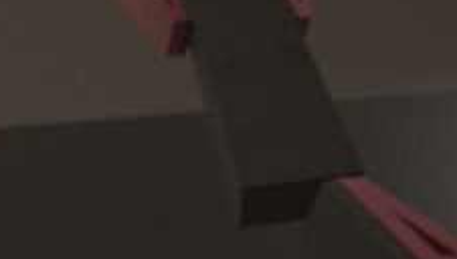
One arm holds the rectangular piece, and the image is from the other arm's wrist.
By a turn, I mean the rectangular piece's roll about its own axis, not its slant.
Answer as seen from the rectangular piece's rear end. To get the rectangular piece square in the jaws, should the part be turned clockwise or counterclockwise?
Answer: counterclockwise
